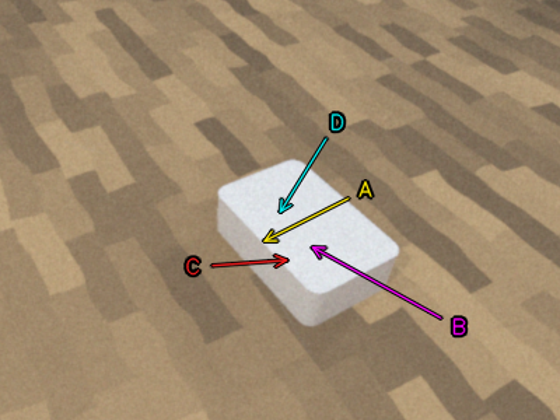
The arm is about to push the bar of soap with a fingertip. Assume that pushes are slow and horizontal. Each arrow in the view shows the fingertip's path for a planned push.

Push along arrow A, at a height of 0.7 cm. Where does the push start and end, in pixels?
From [348, 198] to [264, 240]

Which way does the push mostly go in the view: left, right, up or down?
left

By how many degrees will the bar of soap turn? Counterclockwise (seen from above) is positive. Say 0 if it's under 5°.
32
